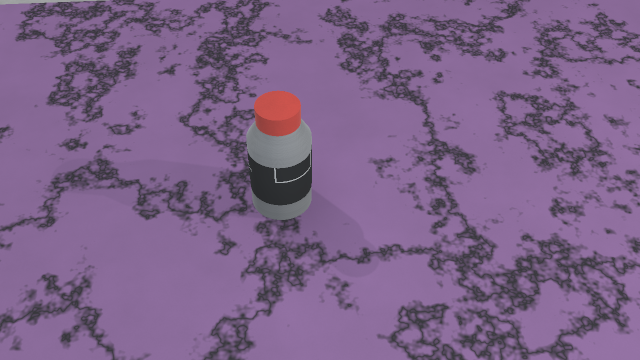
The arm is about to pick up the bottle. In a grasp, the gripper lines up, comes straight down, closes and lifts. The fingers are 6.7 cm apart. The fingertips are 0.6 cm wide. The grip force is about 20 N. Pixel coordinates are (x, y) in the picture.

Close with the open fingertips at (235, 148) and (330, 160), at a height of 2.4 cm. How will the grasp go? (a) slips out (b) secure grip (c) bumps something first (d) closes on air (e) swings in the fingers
a
